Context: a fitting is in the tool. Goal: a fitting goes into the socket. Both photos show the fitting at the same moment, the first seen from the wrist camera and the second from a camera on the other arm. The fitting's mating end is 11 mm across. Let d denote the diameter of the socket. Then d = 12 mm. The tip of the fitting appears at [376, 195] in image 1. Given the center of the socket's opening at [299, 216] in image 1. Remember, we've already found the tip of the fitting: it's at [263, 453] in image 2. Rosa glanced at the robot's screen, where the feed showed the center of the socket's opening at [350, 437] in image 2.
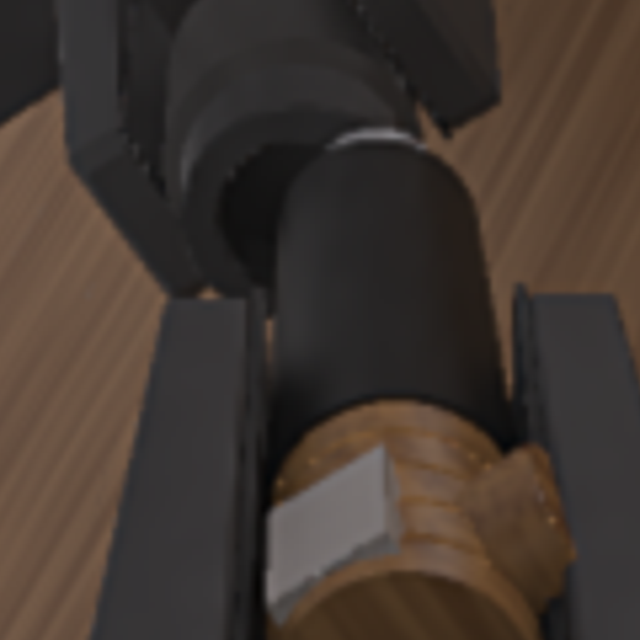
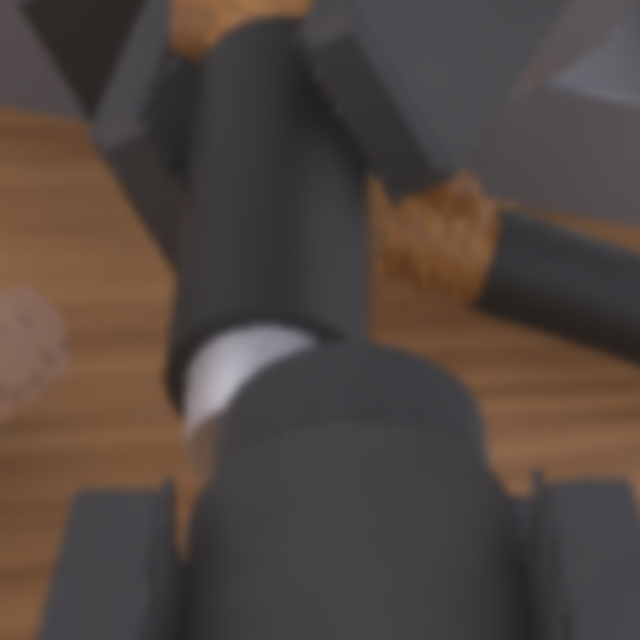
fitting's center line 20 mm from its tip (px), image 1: [385, 340]
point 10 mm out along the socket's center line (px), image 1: [304, 289]
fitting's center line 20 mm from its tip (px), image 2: [274, 235]
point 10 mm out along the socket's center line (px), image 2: [347, 328]
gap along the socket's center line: 0 mm
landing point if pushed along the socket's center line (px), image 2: [263, 458]
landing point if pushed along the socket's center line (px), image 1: [376, 192]
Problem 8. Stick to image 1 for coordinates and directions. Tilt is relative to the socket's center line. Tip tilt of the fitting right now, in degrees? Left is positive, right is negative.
-3°
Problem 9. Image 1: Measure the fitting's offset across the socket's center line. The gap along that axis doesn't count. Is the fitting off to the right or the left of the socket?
It's off to the right.
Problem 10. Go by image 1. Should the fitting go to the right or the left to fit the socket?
It should go to the left.
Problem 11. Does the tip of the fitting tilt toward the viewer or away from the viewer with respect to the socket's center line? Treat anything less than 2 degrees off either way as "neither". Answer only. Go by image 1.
away
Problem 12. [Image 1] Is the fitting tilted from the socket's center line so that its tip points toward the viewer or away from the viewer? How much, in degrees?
away, 3 degrees
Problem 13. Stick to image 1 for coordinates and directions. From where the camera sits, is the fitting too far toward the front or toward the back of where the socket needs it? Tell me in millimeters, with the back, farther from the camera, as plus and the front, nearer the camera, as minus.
-1 mm
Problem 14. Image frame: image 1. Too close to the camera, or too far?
Too close.
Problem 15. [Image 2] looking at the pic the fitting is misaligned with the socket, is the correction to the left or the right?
to the right
